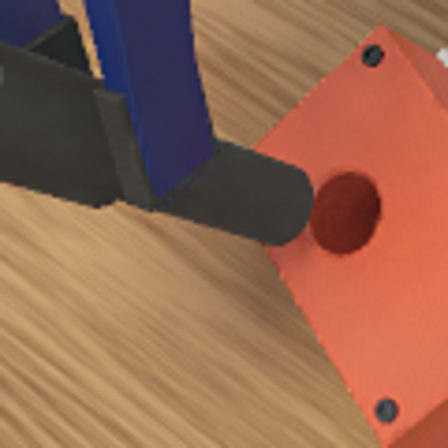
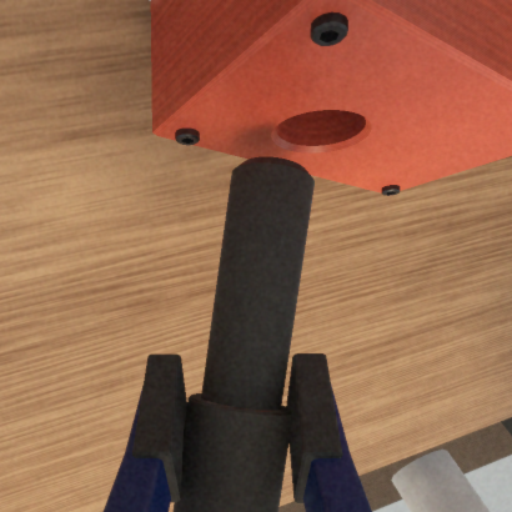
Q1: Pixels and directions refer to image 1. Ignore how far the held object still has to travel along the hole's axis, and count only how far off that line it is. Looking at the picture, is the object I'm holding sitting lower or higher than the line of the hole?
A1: lower

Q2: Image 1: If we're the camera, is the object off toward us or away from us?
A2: away from us

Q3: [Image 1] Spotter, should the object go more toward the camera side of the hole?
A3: Yes

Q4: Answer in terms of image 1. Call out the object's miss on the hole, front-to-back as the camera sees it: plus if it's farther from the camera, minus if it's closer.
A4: +9.4 mm

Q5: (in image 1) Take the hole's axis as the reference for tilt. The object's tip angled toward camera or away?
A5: toward

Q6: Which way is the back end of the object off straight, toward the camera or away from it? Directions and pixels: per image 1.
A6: Away from the camera, by 8°.

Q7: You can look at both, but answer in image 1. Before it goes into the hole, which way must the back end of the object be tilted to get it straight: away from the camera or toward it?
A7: The back end must be tilted 8° toward the camera.
